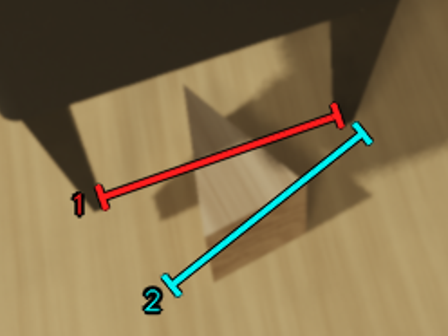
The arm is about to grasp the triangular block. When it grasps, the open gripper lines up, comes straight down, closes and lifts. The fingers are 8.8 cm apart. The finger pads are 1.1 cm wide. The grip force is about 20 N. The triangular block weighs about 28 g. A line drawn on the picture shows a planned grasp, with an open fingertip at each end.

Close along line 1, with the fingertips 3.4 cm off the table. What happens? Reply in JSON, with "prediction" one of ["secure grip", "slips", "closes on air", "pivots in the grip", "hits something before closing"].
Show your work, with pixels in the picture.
Open fingertips: (102, 197) and (337, 115)
Way in: clear.
The fingers overlap it by 0.8 cm from their tips.
Width at the pads: 2.3 cm
Once gripped, the pads press on it about 20° from head-on.
Weight: about 28 g
Center of mass: (233, 191), 0.8 cm horizontally from the middle of where it's gripped
The pads can hold that.
Answer: {"prediction": "secure grip"}
